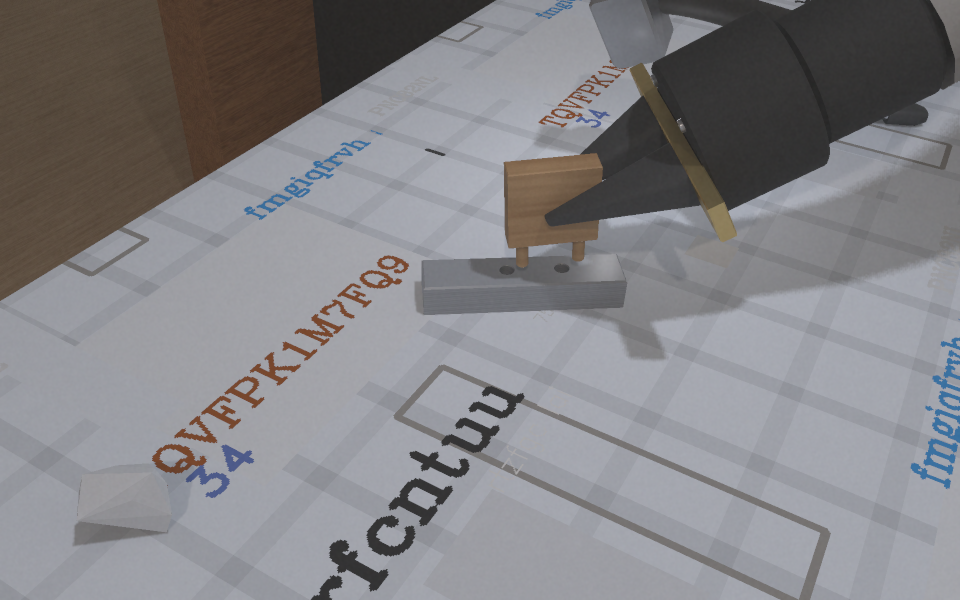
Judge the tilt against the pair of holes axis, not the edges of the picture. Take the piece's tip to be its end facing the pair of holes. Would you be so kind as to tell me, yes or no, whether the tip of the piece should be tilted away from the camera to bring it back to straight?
No

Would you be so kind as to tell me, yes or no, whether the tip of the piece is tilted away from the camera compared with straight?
Yes

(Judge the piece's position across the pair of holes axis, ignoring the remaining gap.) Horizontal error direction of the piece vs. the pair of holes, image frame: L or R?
R

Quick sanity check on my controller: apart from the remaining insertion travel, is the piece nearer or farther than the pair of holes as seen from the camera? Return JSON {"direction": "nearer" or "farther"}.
{"direction": "nearer"}

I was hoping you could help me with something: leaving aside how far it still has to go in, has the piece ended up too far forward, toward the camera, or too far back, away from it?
forward

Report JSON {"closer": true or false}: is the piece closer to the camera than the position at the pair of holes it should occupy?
{"closer": true}

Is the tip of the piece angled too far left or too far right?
Too far right
